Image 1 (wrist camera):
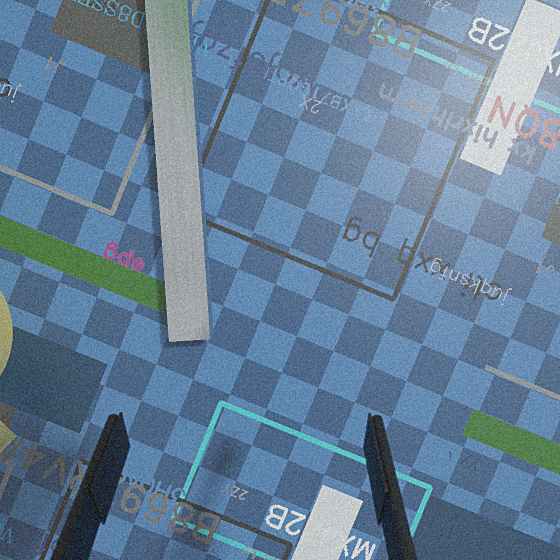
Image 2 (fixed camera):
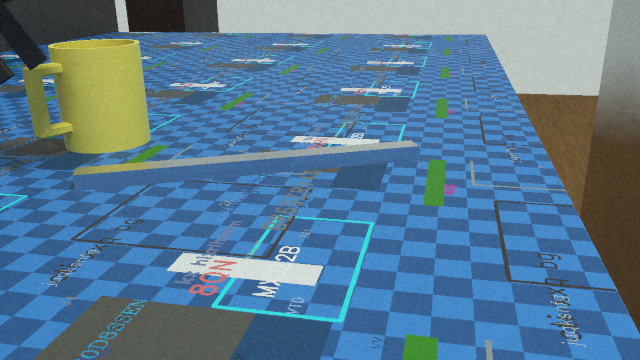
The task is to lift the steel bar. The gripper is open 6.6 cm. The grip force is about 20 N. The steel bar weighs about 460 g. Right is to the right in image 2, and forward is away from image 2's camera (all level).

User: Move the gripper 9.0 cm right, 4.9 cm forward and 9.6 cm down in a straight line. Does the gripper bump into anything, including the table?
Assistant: Yes
